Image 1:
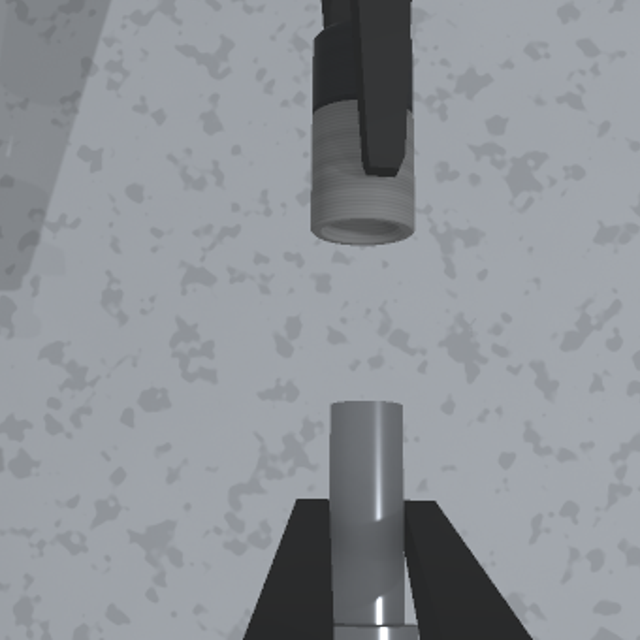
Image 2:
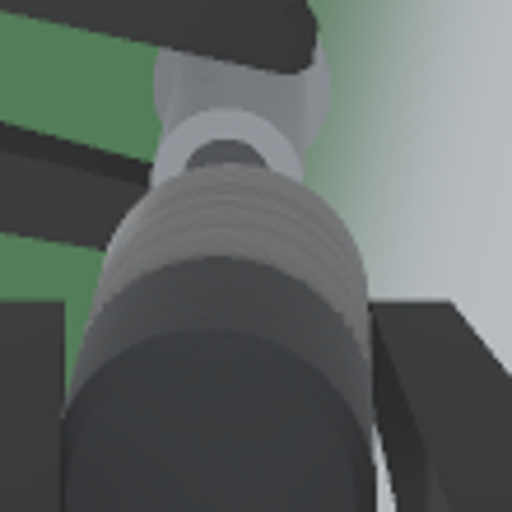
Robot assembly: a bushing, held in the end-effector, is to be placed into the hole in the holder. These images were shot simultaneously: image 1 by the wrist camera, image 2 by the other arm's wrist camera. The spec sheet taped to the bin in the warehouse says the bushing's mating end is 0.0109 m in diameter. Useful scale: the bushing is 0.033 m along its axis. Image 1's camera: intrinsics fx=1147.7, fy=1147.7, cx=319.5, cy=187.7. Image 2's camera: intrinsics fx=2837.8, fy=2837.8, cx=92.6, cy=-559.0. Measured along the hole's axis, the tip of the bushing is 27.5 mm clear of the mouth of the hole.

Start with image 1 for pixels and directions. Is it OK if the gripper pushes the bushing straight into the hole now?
Not yet. Move the bushing 0.5 mm to the left and 1.4 mm away from the viewer. Then slide it straight in.
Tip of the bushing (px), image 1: (366, 405)
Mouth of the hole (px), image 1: (362, 232)
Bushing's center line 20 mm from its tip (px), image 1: (366, 544)
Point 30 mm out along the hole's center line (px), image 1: (363, 423)
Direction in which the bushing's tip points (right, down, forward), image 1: [0.01, -0.95, 0.31]
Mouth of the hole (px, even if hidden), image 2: (234, 296)
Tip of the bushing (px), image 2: (227, 184)
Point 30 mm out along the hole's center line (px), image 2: (248, 172)
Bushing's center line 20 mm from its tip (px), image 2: (236, 118)
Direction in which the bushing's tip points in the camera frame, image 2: [-0.08, 0.00, -1.00]
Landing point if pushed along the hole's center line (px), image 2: (210, 299)
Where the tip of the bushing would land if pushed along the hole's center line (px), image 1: (366, 230)
